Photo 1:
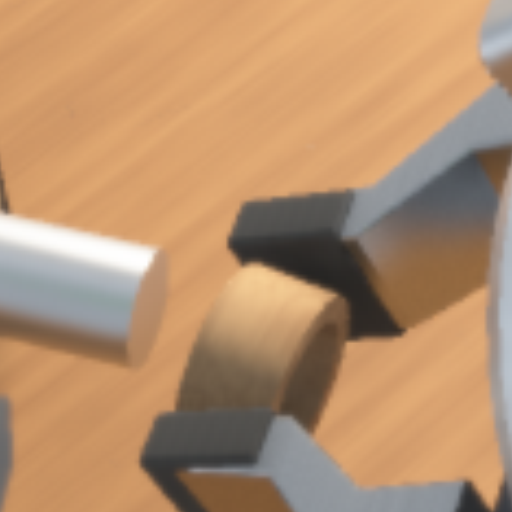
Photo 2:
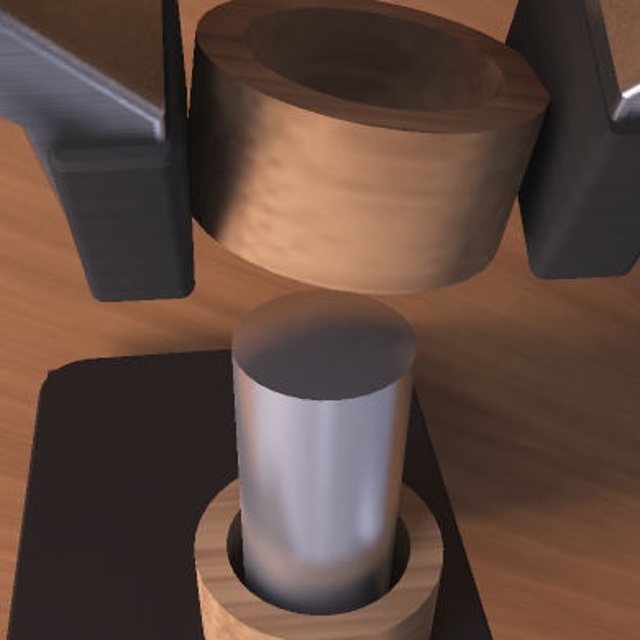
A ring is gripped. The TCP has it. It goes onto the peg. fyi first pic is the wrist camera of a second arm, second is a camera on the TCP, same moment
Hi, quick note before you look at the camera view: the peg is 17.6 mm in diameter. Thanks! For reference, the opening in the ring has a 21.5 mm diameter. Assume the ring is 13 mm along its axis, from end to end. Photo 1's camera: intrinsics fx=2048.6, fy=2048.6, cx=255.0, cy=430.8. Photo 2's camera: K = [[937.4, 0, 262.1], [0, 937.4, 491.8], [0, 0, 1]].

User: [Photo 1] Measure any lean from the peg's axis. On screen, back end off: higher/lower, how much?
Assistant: Lower, 8°

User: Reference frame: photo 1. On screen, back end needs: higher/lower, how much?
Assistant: Higher, 8°

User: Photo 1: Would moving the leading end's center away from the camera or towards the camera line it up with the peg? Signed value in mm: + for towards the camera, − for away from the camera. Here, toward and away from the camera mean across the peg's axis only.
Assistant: 3.3

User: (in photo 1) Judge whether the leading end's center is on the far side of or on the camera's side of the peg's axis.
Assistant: far side

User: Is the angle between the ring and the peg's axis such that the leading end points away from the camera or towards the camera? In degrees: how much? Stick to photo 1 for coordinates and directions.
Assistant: away, 5 degrees

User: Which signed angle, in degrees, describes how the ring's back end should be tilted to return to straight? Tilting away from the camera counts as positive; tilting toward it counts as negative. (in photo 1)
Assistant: +5°
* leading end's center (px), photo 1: (220, 359)
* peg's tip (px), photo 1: (149, 309)
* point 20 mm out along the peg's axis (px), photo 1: (284, 341)
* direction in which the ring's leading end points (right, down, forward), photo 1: [-0.89, -0.36, 0.26]
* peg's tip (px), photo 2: (324, 341)
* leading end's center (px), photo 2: (341, 207)
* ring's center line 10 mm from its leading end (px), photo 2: (365, 97)
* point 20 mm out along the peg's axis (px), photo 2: (330, 137)
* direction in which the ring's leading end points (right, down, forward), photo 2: [-0.14, 0.71, 0.69]
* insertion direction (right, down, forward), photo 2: [0.02, 0.70, 0.71]
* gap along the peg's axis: 10.9 mm
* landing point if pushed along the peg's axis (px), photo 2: (337, 308)
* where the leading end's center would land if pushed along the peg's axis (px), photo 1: (147, 341)
